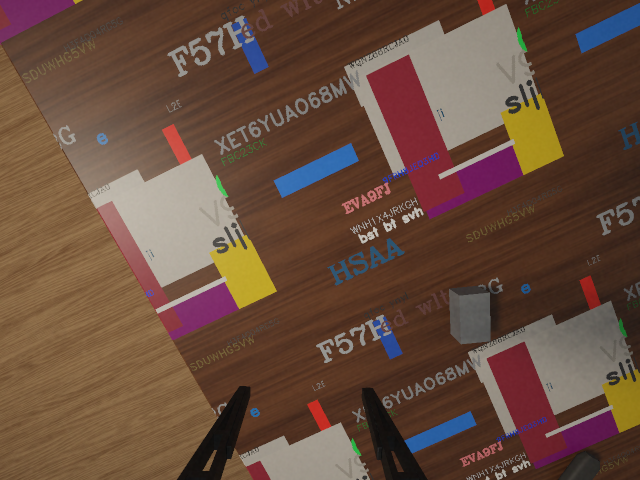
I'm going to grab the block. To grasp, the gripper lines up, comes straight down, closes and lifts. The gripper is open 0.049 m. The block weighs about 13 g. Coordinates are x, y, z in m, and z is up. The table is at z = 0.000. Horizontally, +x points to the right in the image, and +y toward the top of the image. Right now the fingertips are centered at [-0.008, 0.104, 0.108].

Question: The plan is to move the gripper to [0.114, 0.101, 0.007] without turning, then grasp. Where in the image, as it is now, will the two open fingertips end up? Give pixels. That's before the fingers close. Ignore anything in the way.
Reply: [437, 312] and [499, 314]

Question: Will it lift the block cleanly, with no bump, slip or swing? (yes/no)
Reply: yes

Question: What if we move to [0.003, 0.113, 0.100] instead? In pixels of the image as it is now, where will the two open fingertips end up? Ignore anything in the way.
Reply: [277, 361] and [383, 363]

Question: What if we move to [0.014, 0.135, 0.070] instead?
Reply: [302, 296] and [391, 298]

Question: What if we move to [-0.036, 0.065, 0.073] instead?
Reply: [215, 418] and [302, 418]

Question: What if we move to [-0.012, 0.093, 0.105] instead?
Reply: [243, 410] and [351, 411]
